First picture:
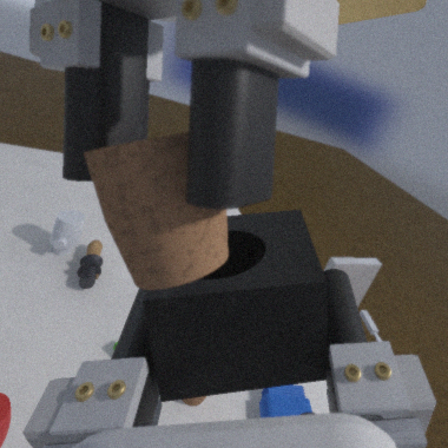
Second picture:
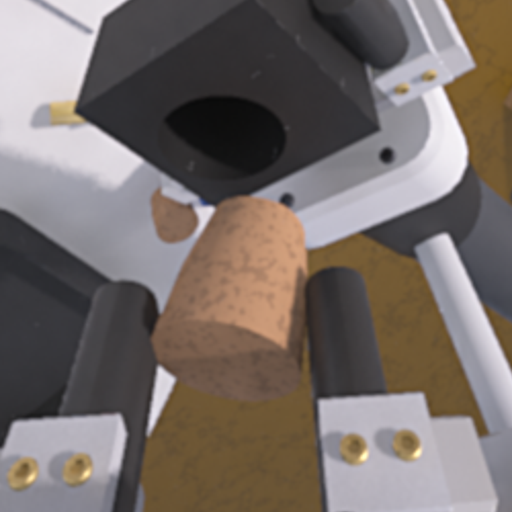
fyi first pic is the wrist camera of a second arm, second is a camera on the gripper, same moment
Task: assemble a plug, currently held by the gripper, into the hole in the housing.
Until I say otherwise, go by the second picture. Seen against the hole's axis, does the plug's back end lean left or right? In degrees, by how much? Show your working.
Leading end at [257, 228]
30 mm back along its center line: [228, 348]
If it were straight, that would be at [260, 355]
The difference has a component of 32.1 px left
At about 4.91 px/mm, that's 32.1 / 4.91 = 6.5 mm
Its back end leans asin(6.5 / 30) = 13° that way, so its leading end points right
Answer: left, 13°

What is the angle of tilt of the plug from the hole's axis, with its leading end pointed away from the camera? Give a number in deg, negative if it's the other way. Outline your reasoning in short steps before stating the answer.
If it were straight, the plug would be seen about 57° from end-on
It's seen about 54° from end-on
Its back end leans 57 - 54 = 3° closer to the camera, so its leading end points farther from the camera
Answer: 3

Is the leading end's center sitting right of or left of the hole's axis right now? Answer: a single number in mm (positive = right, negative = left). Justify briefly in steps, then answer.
Leading end at [257, 228], hole at [222, 140]
Gap along the axis ≈ 9.6 mm
Pushed straight in, it lands at [257, 195]
Its miss has a component of 34.7 px right
Scale that way ≈ 4.11 px/mm
Offset = 34.7 / 4.11 = 8.4 mm
Answer: 8.4

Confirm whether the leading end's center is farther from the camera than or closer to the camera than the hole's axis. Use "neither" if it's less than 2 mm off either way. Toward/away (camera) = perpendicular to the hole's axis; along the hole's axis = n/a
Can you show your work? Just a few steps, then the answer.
The second picture: leading end at [257, 228], hole at [222, 140]
The first picture: leading end at [183, 266], hole at [220, 251]
Let g be the gap along the axis, d the offset away from the second picture's camera, and s the offset to the right in the second picture
s ≈ 8.5 mm
In the second picture it looks 21.0 mm out along the axis: 0.75 g + 0.66 d - 0.03 s = 21.0
In the first picture it looks -2.1 mm out along the axis: 0.87 g - 0.34 d - 0.37 s = -2.1
Solving: g = 9.5 mm, d = 21.4 mm
Answer: farther
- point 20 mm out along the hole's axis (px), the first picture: [214, 195]
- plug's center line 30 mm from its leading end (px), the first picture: [157, 152]
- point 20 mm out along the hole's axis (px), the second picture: [219, 214]
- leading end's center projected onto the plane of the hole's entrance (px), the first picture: [187, 298]

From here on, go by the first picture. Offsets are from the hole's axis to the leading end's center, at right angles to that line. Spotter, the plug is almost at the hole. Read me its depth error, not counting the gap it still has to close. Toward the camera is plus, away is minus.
+20.1 mm

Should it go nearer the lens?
No

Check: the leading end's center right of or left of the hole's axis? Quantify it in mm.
left, 10.9 mm

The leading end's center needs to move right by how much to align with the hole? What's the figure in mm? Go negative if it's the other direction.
10.9
